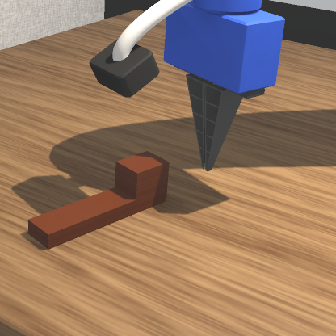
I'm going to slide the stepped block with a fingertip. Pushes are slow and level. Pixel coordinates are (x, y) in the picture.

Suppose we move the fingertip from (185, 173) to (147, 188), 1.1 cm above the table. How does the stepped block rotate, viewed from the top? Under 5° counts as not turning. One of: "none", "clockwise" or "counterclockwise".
none
